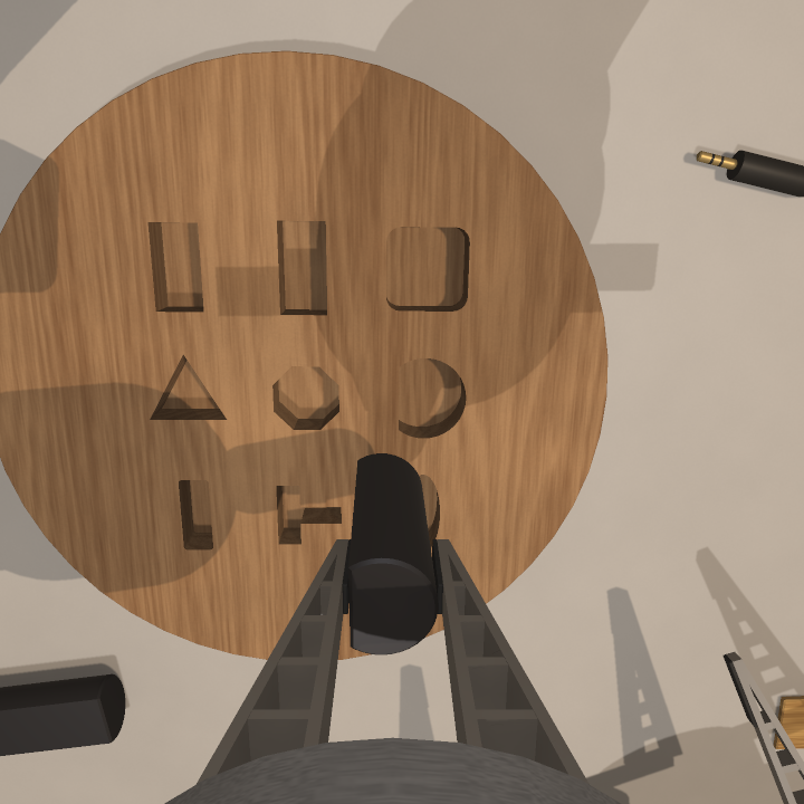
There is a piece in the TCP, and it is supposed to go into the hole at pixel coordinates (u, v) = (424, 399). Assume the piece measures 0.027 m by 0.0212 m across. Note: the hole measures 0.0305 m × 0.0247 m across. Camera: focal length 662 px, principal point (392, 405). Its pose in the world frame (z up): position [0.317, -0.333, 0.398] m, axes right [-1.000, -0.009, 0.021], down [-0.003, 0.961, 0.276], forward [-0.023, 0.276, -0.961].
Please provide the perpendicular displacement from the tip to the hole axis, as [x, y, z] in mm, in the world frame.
[-15.8, -22.9, 0.0]
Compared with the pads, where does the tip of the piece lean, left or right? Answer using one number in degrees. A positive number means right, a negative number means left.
-1
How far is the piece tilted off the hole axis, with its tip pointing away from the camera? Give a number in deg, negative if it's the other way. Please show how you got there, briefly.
If it were straight, the piece would be seen about 23° from end-on
It's seen about 25° from end-on
Its back end leans 25 - 23 = 2° farther from the camera, so its tip points closer to the camera
Answer: -2
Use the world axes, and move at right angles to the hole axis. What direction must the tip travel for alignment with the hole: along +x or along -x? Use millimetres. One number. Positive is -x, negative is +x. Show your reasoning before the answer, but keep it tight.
Move right ≈ 18.5 mm, along [-0.99, -0.12, 0.00]
Move farther from the camera ≈ -20.8 mm, along [-0.12, 0.99, 0.00]
x: 18.5 × -0.99 + -20.8 × -0.12 = -15.8 mm
Answer: 15.8
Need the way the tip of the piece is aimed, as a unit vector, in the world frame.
[0.00, -0.04, -1.00]
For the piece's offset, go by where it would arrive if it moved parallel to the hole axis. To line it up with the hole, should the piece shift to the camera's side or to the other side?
the camera's side
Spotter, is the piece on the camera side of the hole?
No
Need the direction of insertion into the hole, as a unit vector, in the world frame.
[0.00, 0.00, -1.00]
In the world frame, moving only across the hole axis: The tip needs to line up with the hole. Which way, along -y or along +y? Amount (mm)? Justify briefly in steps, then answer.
Move right ≈ 18.5 mm, along [-0.99, -0.12, 0.00]
Move farther from the camera ≈ -20.8 mm, along [-0.12, 0.99, 0.00]
y: 18.5 × -0.12 + -20.8 × 0.99 = -22.8 mm
Answer: -y, 22.8 mm
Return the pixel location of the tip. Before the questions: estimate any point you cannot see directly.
(381, 490)
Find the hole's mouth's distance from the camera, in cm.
24.3 cm
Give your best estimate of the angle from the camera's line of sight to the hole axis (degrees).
16 degrees
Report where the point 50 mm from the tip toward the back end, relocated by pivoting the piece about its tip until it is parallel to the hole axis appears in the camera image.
(382, 567)
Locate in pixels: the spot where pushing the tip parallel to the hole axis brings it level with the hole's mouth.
(381, 457)
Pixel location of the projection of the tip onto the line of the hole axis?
(431, 424)
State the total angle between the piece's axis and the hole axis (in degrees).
2 degrees
